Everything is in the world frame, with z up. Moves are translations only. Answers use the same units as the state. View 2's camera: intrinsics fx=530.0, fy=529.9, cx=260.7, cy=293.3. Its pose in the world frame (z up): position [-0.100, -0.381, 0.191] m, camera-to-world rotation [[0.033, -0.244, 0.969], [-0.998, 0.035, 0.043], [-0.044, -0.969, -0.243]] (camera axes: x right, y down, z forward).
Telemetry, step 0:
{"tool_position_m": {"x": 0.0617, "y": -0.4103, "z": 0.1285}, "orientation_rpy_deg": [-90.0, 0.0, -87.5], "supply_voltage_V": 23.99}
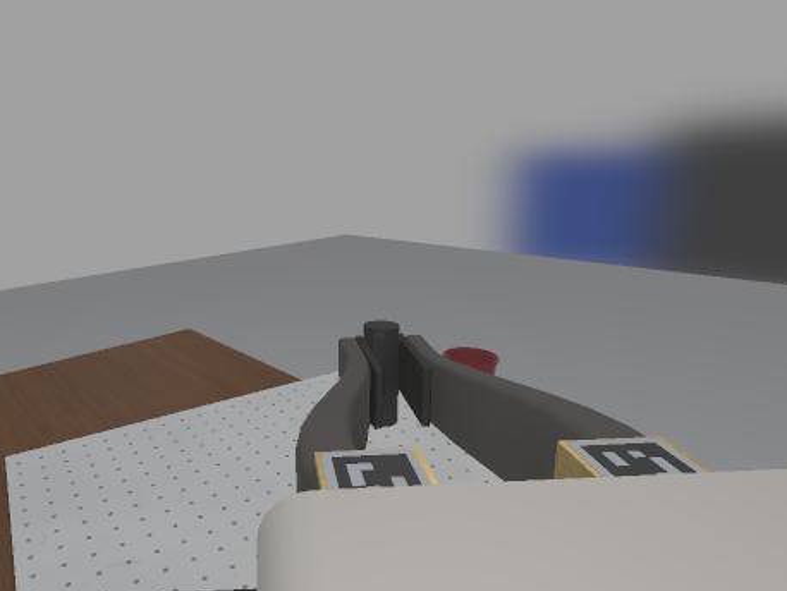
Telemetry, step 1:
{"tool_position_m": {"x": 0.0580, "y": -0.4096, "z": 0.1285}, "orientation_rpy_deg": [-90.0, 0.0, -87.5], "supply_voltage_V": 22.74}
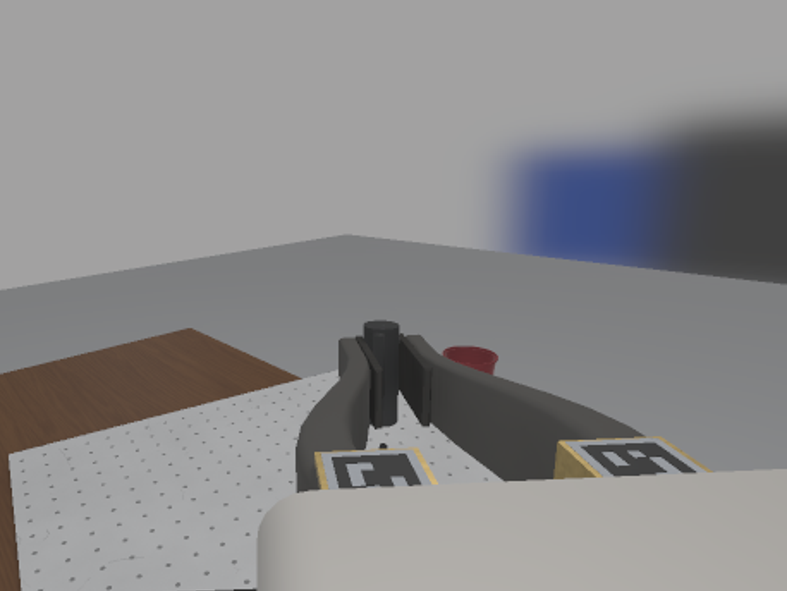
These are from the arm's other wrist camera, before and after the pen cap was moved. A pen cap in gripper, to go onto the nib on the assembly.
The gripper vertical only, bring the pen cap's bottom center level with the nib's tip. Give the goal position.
{"x": 0.0580, "y": -0.4096, "z": 0.1208}

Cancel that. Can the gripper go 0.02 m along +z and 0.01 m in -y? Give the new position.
{"x": 0.0580, "y": -0.4196, "z": 0.1485}

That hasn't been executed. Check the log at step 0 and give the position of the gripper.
{"x": 0.0617, "y": -0.4103, "z": 0.1285}
